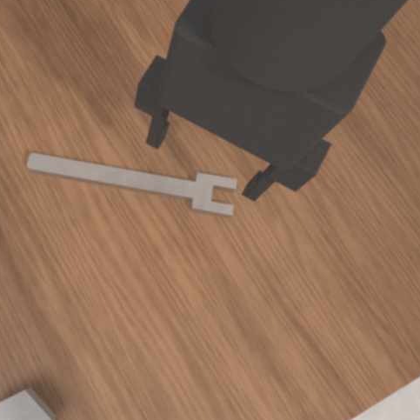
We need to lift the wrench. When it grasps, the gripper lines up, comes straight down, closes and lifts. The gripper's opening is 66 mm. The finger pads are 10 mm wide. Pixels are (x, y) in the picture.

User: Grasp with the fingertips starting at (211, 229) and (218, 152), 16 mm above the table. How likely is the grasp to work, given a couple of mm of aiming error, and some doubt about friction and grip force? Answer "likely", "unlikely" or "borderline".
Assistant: unlikely
